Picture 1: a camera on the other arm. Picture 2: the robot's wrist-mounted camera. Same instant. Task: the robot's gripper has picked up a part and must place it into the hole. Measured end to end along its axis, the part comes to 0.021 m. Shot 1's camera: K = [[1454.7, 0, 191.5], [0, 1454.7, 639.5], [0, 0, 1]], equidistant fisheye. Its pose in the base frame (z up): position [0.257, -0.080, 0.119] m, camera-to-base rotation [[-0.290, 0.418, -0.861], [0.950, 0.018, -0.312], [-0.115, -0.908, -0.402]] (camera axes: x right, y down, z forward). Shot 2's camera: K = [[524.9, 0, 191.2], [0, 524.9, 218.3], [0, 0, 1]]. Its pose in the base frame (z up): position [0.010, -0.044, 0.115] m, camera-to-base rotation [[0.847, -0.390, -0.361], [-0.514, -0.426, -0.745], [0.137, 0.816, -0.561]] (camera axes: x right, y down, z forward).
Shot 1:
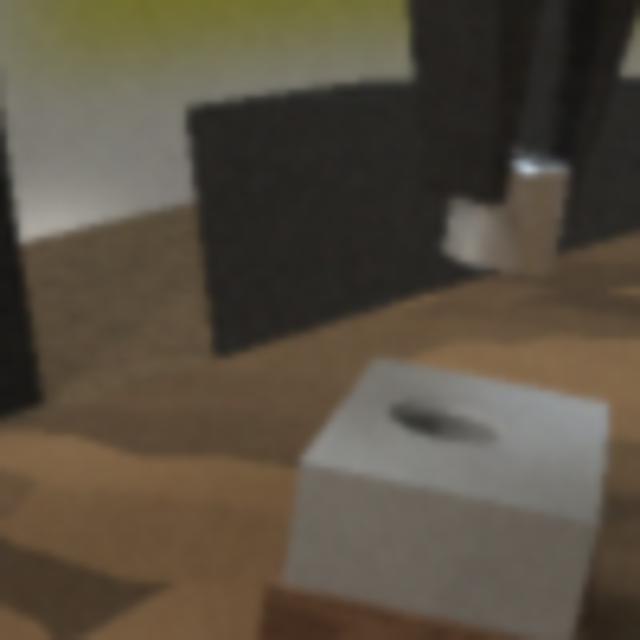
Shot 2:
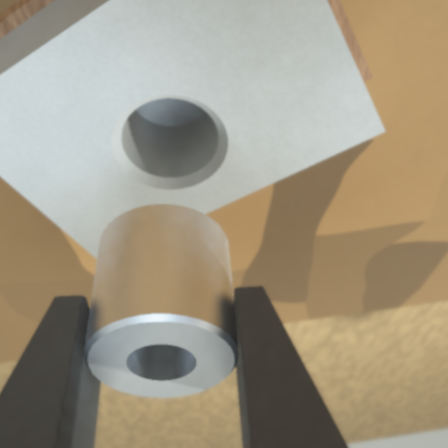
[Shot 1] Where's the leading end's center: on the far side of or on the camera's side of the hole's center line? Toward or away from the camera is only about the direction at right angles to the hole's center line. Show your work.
Shot 1: leading end at [498, 259], hole at [450, 421]
Shot 2: leading end at [164, 251], hole at [170, 145]
Let g be the gap along the axis, d the offset away from shot 1's camera, and s the offset to the right in shot 1
s ≈ 4.2 mm
In shot 1 it looks 33.3 mm out along the axis: 0.95 g + 0.3 d = 33.3
In shot 2 it looks -0.7 mm across the axis (right is positive): -0.78 d - 0.62 s = -0.7
Solving: g = 35.8 mm, d = -2.4 mm
Answer: Camera's side
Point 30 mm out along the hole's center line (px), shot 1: [473, 280]
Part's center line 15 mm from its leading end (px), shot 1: [510, 185]
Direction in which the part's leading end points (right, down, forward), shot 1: [-0.10, 0.88, 0.46]
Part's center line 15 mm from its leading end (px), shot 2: [162, 327]
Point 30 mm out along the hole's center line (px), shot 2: [168, 245]
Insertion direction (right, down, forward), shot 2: [-0.02, -0.70, 0.71]
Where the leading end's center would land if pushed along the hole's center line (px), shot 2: [167, 127]
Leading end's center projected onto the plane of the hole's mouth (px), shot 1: [469, 428]

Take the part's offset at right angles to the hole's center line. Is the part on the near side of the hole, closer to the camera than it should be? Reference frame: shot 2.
Yes

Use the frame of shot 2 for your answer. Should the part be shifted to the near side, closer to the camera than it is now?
No
